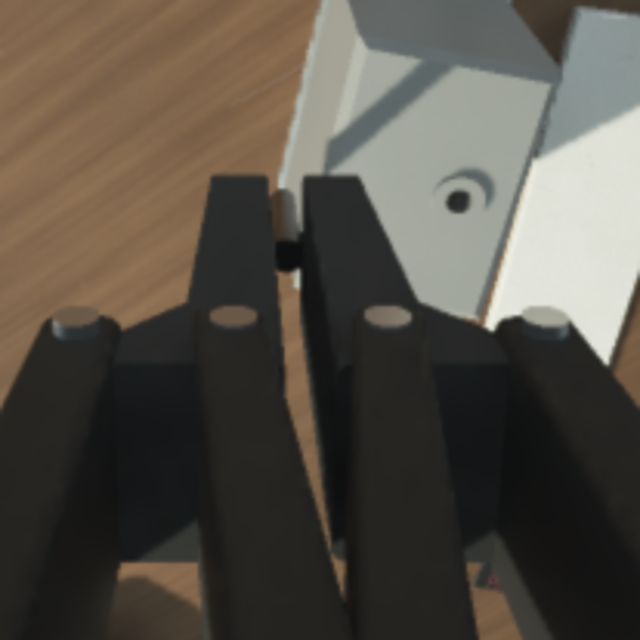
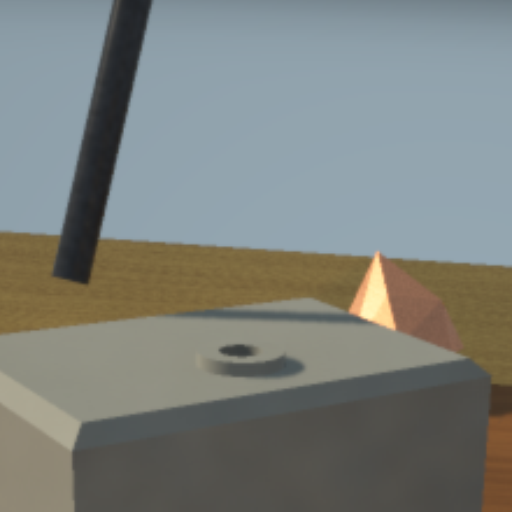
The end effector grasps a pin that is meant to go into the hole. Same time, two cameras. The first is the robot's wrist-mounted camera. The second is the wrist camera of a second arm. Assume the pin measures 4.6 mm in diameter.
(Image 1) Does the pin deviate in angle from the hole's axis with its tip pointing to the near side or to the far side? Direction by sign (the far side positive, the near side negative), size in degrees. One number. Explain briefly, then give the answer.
Tip at (282, 200)
50 mm back along its center line: (286, 245)
If it were straight, that would be at (296, 356)
The difference has a component of 100.0 px to the near side
At about 6.2 px/mm, that's 100.0 / 6.2 = 16.1 mm
Its tail end leans asin(16.1 / 50) = 19° that way, so its tip points to the far side
So: 19
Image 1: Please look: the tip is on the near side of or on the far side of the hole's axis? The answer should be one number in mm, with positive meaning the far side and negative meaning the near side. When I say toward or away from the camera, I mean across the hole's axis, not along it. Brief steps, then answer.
Image 1: tip at (282, 200), hole at (459, 201)
Image 2: tip at (70, 280), hole at (240, 350)
Let g be the gap along the axis, d the offset away from image 1's camera, and s the offset to the right in image 1
s ≈ -31.0 mm
In image 1 it looks -11.6 mm out along the axis: 0.47 g + 0.87 d + 0.13 s = -11.6
In image 2 it looks 8.3 mm out along the axis: 0.96 g - 0.23 d - 0.14 s = 8.3
Solving: g = 1.8 mm, d = -9.7 mm
So: -9.7
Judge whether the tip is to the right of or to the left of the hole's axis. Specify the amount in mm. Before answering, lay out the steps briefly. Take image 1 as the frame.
Tip at (282, 200), hole at (459, 201)
Gap along the axis ≈ 1.7 mm
Pushed straight in, it lands at (282, 196)
Its miss has a component of 170.4 px left
Scale that way ≈ 5.5 px/mm
Offset = 170.4 / 5.5 = 31.0 mm
So: 31.0 mm left
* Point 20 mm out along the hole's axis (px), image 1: (480, 254)
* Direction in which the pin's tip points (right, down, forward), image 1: [0.04, -0.09, 0.99]
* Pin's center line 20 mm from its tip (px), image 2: (105, 122)
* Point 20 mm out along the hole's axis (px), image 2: (242, 167)
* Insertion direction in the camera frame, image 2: [-0.06, 0.94, 0.34]
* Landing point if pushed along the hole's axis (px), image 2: (70, 294)
